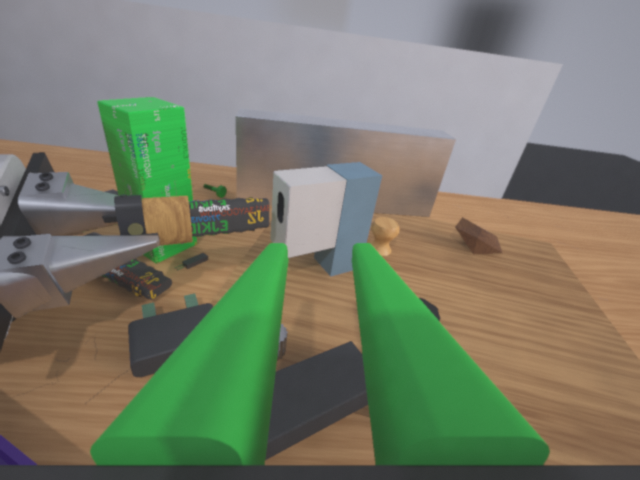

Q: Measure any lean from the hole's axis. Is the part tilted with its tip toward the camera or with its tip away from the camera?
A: It's tilted 5.4° with its tip toward the camera.
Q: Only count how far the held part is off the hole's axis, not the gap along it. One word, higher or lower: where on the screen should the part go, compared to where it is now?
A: higher
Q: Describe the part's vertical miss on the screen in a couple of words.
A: Too far down
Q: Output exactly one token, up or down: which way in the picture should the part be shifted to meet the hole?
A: up
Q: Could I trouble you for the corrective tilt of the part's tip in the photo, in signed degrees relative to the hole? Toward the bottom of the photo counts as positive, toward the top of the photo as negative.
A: -3.6°
